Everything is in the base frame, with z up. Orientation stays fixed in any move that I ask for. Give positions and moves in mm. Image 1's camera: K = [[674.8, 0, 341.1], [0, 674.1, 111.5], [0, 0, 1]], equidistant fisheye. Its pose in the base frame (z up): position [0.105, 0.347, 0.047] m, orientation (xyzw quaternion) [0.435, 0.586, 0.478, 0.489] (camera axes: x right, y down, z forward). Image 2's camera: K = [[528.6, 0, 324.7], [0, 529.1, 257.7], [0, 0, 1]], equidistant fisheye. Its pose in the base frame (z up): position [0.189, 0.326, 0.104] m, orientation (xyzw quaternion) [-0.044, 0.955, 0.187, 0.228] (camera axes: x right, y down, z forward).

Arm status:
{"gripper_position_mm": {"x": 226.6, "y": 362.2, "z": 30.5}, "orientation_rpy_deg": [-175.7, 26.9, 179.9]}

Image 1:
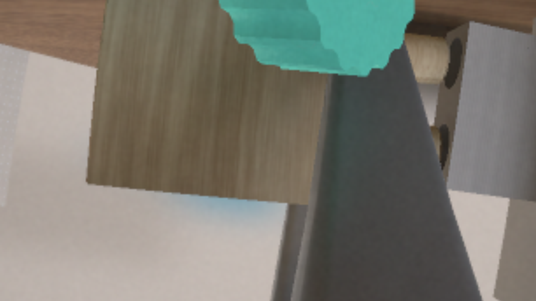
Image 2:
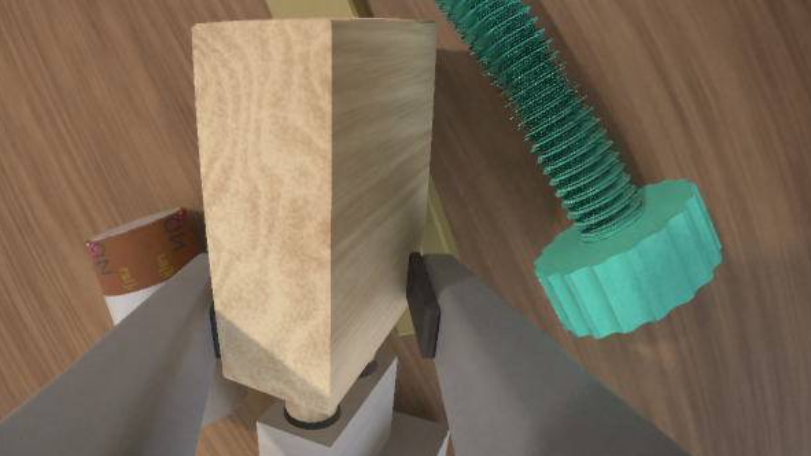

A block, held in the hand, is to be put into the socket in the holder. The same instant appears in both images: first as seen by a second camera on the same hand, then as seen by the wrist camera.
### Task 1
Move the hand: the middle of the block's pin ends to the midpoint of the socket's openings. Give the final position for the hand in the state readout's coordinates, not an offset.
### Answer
{"x": 226.6, "y": 363.7, "z": 30.4}
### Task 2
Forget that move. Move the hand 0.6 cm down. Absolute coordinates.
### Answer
{"x": 226.6, "y": 362.2, "z": 24.5}
